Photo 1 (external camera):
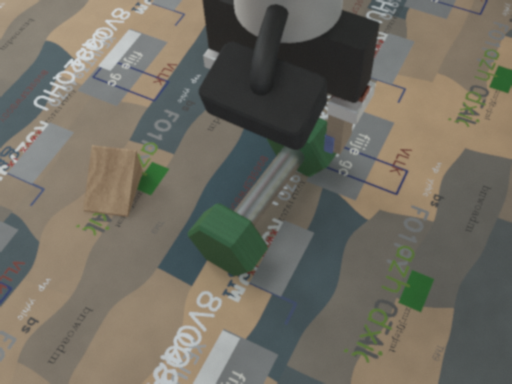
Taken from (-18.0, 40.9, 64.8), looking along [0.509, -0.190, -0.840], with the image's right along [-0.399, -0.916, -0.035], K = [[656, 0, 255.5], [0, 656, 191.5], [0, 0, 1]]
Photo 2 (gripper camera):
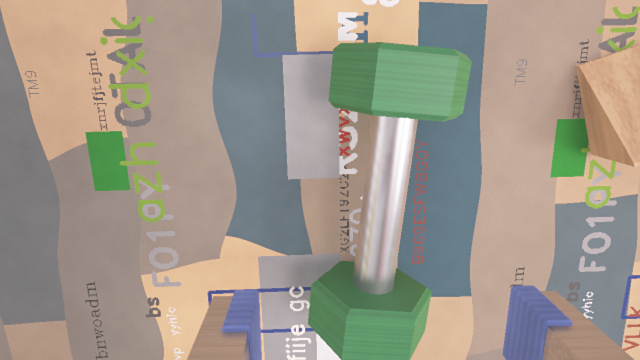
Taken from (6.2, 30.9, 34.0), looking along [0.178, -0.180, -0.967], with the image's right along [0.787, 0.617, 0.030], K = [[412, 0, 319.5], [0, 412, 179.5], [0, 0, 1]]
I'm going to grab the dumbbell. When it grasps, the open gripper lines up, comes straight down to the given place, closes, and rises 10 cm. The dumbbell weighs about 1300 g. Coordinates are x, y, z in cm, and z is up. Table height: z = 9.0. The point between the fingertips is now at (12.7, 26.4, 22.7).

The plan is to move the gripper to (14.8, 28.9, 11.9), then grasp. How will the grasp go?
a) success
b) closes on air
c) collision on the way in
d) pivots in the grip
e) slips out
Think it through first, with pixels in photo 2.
Open fingertips: (339, 199) and (474, 197)
Their height above the table: 2.9 cm
Way in: clear.
The fingers overlap it by 1.5 cm from their tips.
Width at the pads: 2.3 cm
Once gripped, the pads press on it head-on.
Weight: about 1300 g
Center of mass: (383, 202), 0.1 cm horizontally from the middle of where it's gripped
The pads can hold that.
Answer: a
